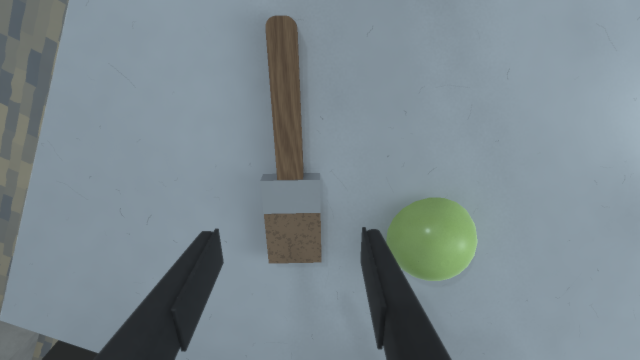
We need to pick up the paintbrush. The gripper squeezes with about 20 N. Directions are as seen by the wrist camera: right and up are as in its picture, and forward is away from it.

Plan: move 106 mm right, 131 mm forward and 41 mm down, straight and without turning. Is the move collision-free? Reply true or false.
false
